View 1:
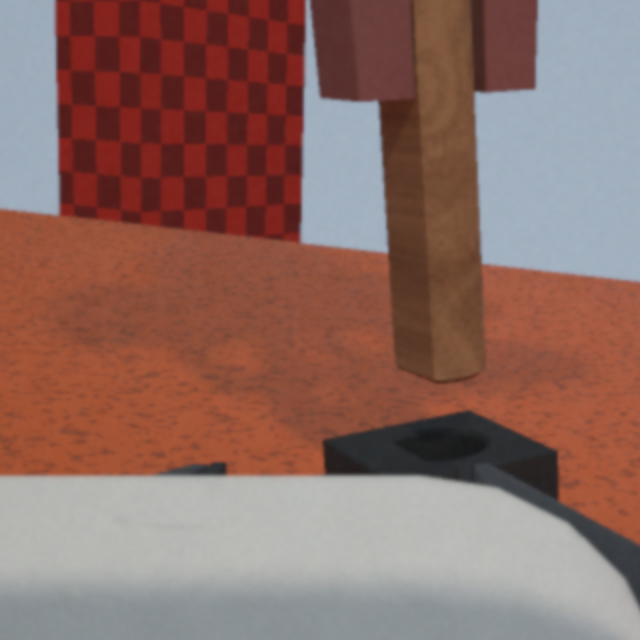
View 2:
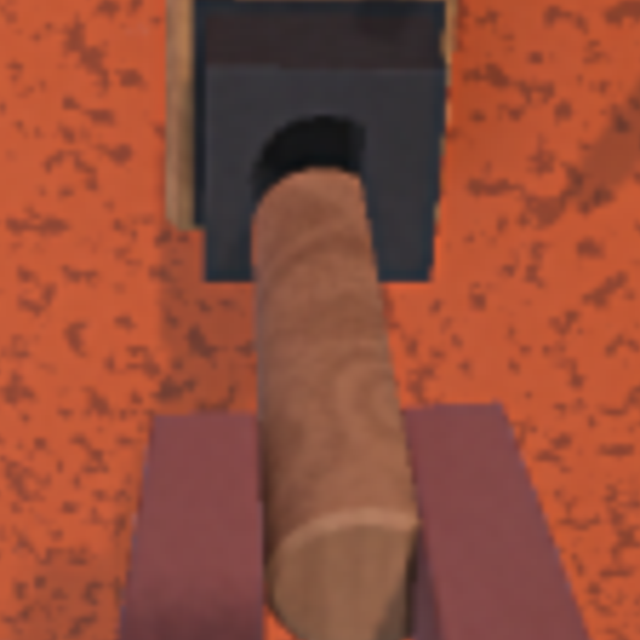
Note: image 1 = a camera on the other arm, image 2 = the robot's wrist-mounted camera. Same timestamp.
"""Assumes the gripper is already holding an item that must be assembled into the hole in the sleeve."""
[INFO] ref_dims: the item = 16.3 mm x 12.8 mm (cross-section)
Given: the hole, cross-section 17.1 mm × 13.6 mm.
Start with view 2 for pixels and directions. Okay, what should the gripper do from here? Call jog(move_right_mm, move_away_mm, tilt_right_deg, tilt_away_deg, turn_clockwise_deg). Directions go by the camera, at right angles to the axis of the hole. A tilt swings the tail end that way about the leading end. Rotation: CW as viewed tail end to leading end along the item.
jog(1.1, 0.2, 0, 0, 3)
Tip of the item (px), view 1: [438, 373]
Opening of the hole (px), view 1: [436, 443]
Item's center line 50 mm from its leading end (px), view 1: [421, 67]
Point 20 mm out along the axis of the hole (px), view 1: [430, 330]
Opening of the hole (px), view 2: [323, 180]
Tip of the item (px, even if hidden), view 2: [320, 227]
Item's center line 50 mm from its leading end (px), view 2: [350, 491]
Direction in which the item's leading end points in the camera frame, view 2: [0.00, -0.42, 0.91]
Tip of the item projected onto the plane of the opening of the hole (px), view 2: [314, 180]
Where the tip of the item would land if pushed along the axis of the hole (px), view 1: [442, 442]
